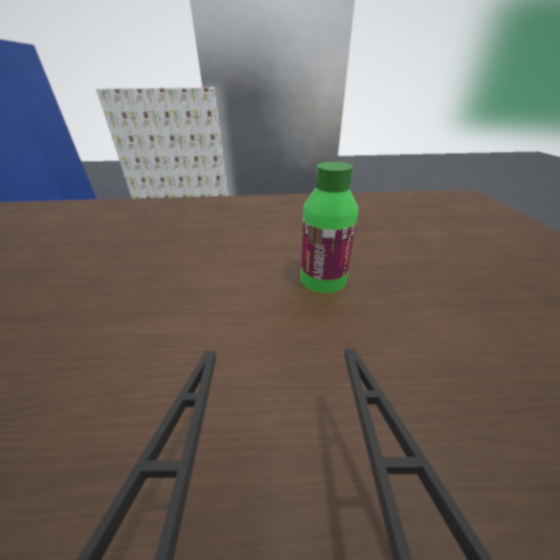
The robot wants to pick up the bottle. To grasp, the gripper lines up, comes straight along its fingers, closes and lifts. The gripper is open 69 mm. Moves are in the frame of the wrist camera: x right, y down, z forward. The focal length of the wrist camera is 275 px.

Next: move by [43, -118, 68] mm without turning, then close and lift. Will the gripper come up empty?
Yes

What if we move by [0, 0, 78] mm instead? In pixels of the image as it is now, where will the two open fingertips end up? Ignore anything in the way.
[237, 328] and [322, 327]

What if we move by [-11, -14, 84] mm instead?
[226, 310] and [308, 309]
